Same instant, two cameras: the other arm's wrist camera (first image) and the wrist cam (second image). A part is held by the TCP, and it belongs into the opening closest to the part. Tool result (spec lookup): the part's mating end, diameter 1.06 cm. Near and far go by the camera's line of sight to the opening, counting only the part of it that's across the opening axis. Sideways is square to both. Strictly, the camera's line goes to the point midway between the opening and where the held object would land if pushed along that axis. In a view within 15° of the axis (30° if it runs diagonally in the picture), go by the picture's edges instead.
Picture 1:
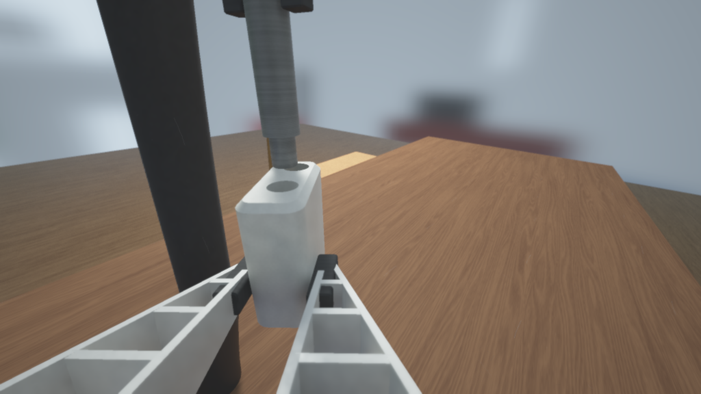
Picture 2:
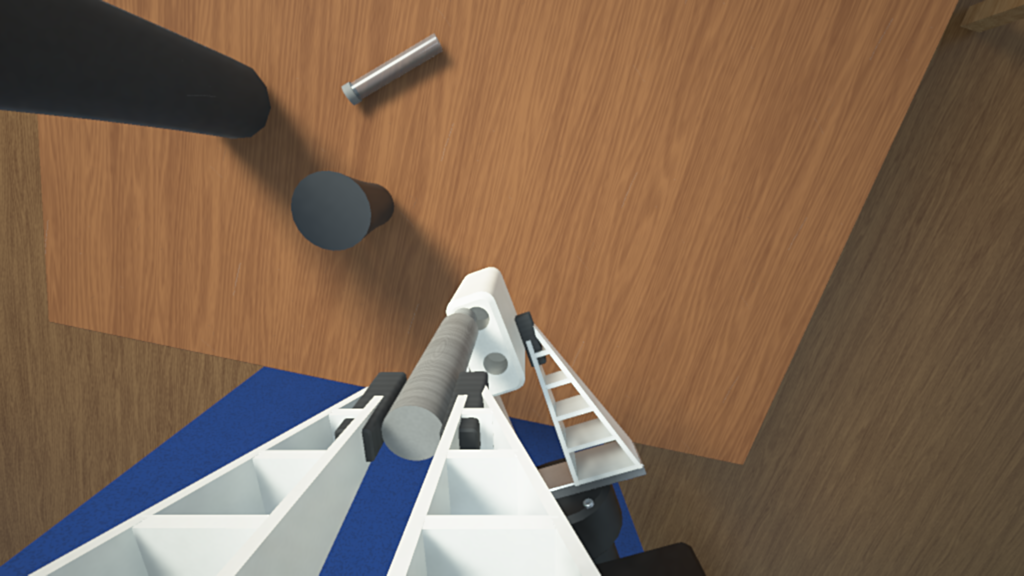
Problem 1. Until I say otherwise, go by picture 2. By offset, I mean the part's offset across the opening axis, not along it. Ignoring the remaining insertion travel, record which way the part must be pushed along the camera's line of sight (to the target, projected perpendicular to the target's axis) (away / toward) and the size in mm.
Toward, 2.1 mm
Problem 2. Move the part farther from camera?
No
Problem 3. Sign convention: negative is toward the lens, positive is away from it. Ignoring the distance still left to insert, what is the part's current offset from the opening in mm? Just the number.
2.1
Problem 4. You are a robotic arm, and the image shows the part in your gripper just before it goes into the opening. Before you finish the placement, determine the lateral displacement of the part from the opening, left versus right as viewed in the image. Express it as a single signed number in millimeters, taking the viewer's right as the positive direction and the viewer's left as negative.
-4.7 mm
